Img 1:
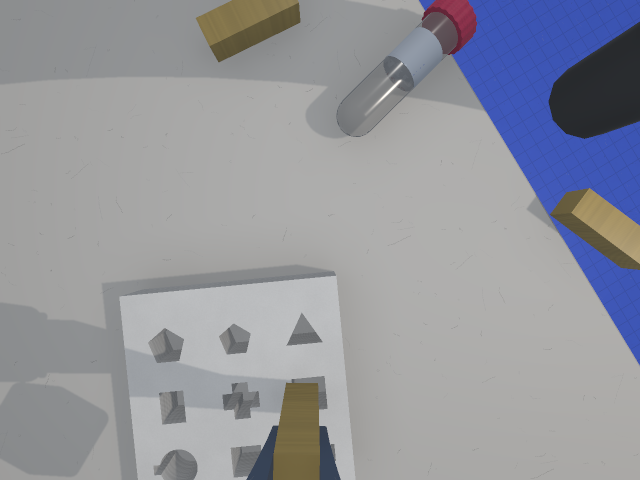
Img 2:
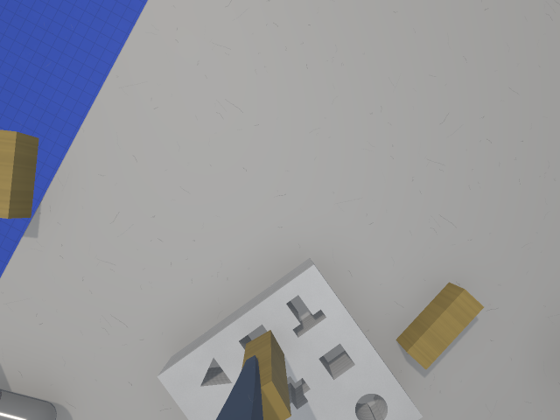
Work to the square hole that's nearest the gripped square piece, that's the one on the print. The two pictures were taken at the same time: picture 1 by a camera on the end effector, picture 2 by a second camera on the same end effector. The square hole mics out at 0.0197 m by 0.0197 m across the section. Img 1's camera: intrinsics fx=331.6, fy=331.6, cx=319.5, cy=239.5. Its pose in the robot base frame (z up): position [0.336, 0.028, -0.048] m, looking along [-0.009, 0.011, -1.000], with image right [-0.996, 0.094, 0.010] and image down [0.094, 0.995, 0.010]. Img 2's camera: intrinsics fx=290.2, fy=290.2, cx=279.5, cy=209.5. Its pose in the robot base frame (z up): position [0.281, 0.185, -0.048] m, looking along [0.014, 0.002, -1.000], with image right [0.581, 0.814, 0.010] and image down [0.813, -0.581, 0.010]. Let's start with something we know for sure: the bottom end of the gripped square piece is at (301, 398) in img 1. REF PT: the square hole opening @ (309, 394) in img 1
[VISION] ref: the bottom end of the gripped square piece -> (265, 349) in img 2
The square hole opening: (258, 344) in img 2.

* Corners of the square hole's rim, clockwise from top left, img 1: (291, 379), (324, 375), (327, 408), (294, 412)
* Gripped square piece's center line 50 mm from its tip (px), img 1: (297, 458)
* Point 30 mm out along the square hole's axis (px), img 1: (308, 422)
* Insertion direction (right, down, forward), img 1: [-0.01, -0.01, 1.00]
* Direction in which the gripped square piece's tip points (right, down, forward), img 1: [-0.02, -0.05, 1.00]
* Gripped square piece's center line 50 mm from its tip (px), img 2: (264, 394)
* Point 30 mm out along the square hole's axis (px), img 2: (255, 369)
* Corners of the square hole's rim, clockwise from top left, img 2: (238, 341), (262, 324), (279, 347), (255, 364)
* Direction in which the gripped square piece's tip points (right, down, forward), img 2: [-0.04, 0.02, 1.00]
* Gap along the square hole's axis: 0.6 mm
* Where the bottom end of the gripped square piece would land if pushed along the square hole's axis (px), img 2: (265, 348)
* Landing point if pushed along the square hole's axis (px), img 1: (301, 398)

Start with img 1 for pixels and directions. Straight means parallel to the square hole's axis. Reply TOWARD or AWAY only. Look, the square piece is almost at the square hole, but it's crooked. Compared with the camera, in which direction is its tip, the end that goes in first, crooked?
TOWARD

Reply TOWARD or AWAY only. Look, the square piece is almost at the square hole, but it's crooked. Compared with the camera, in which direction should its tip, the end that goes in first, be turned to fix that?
AWAY

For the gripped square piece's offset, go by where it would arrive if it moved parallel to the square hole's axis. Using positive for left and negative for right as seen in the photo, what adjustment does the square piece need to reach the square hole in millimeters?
-4.4 mm

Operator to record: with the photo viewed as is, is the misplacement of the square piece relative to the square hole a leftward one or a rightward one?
Leftward

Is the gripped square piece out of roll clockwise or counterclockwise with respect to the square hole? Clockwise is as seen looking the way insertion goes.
Clockwise

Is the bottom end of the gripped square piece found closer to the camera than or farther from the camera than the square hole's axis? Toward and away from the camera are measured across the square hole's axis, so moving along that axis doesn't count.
Farther

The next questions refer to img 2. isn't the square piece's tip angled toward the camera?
no

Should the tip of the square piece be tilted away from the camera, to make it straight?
No
